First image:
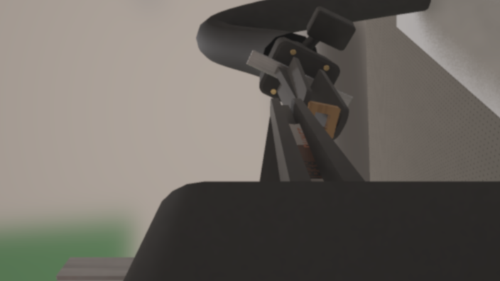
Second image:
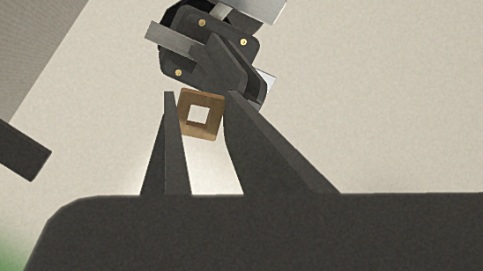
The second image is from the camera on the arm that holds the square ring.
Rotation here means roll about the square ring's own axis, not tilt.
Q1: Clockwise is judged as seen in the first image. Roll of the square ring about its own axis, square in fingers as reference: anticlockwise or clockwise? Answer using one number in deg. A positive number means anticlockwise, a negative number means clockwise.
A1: 13.4

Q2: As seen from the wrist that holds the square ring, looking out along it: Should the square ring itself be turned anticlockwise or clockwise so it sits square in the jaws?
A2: anticlockwise

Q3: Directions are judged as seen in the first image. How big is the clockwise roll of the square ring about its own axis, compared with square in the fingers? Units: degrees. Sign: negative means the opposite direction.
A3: -13.4

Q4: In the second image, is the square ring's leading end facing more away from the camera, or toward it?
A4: away

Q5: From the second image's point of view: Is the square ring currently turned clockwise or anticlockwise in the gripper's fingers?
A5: clockwise
